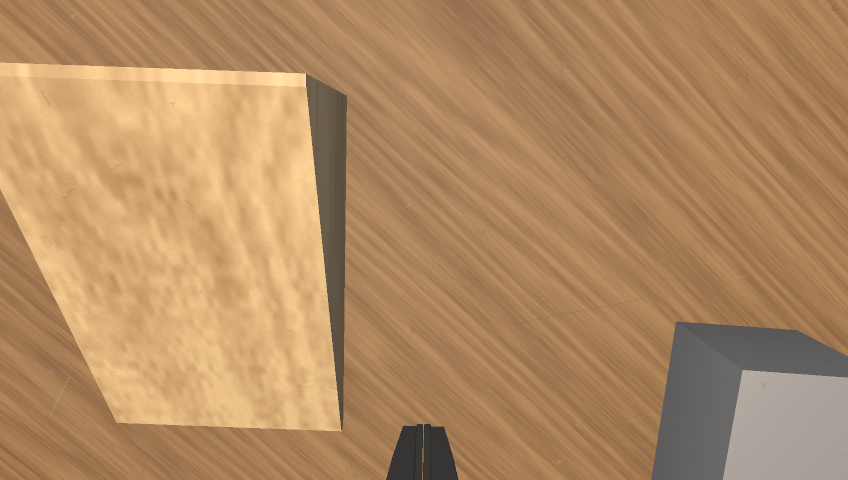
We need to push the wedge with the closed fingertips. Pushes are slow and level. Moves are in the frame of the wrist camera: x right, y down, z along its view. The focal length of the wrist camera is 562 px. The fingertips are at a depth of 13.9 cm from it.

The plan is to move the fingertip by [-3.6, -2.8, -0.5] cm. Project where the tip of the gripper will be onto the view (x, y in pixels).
[271, 327]

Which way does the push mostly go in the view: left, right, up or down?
left

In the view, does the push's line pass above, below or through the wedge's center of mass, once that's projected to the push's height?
Below it

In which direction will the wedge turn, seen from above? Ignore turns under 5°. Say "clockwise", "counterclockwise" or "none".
clockwise
